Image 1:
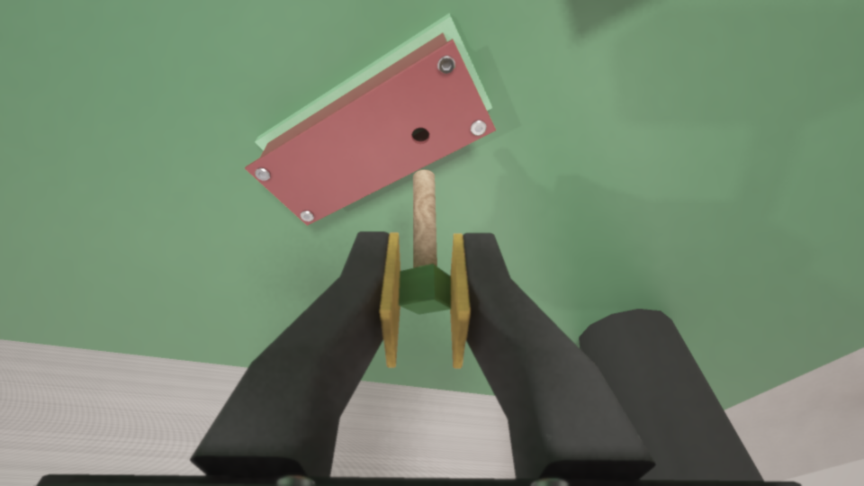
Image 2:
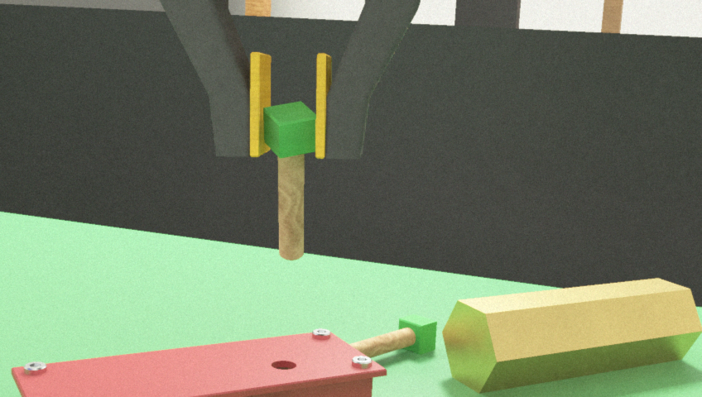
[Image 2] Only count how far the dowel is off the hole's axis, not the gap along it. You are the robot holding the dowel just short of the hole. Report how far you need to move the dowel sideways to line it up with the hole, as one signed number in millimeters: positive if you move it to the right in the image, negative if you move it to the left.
-1 mm
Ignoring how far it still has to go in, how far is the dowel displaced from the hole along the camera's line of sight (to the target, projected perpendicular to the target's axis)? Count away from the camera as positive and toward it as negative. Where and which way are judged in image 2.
+3 mm
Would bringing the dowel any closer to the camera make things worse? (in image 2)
No
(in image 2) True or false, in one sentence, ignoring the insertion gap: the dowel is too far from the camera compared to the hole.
True, it is too far from the camera.
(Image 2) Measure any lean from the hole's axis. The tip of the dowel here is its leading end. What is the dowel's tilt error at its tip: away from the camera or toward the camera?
The tip is off by 19° away from the camera.
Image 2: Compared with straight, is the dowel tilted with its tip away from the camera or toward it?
It's tilted with its tip away from the camera.
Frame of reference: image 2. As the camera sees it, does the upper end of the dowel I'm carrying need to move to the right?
Yes
